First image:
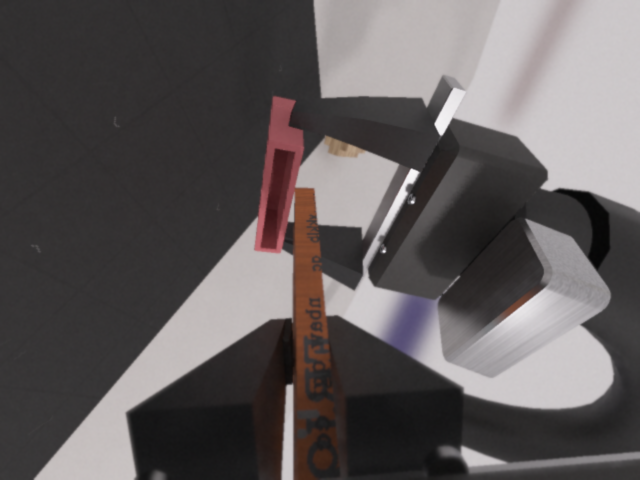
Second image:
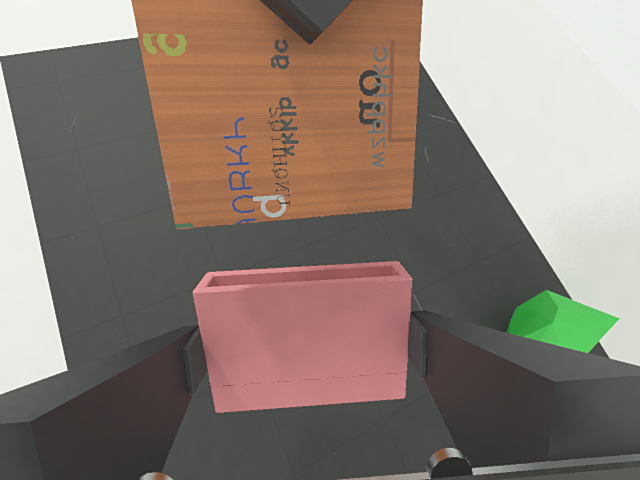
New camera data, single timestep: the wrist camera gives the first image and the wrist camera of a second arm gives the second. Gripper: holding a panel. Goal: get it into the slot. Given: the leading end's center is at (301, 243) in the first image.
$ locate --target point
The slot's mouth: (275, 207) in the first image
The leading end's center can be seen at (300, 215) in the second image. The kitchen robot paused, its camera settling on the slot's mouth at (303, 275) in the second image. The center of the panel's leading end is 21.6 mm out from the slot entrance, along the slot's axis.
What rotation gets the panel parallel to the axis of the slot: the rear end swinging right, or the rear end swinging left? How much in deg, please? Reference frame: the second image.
0 degrees
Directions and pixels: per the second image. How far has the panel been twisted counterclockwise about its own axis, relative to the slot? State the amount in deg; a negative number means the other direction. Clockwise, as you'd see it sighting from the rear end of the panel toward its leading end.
9
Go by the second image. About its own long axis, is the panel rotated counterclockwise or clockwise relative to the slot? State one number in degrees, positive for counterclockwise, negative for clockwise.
9
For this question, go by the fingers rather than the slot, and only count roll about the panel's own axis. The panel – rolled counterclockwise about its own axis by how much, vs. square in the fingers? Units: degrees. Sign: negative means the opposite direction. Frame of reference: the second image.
-5
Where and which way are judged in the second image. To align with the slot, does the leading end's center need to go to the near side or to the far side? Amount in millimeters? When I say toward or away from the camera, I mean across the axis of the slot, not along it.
far side, 11.7 mm
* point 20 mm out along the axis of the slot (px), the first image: (273, 238)
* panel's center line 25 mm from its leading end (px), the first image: (303, 294)
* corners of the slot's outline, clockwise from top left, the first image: (274, 148), (295, 152), (275, 249), (260, 248)
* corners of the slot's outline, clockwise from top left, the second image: (213, 275), (392, 264), (399, 274), (205, 286)
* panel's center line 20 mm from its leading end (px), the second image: (295, 130)
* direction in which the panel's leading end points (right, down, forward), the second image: [0.04, 0.95, 0.31]
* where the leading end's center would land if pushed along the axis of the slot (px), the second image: (305, 292)
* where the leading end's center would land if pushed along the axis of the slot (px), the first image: (300, 209)
